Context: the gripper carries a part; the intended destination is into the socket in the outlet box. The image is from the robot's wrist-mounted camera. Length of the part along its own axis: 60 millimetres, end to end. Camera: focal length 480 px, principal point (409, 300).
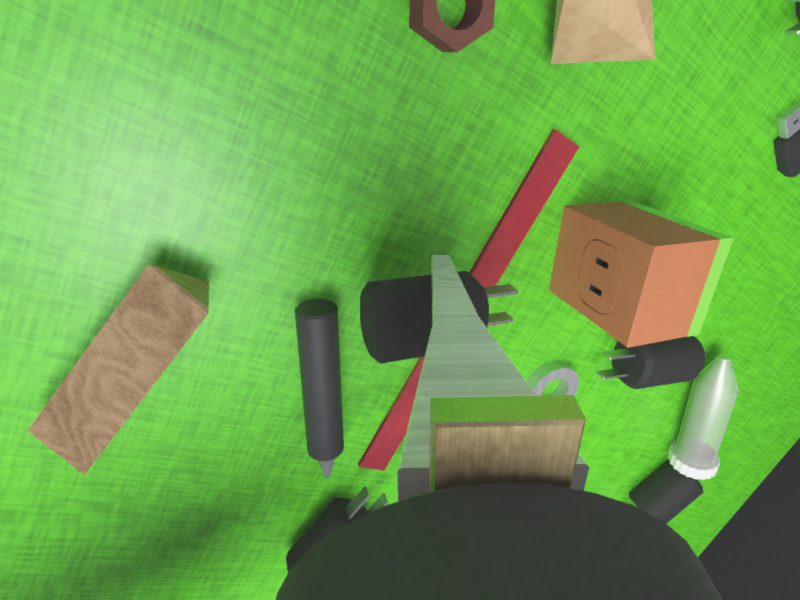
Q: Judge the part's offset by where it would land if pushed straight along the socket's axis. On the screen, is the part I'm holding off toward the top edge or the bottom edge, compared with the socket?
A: bottom

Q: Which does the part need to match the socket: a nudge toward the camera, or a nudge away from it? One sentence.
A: It needs a nudge toward the camera.

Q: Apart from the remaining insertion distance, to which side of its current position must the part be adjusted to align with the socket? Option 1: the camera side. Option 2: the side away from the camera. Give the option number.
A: 1
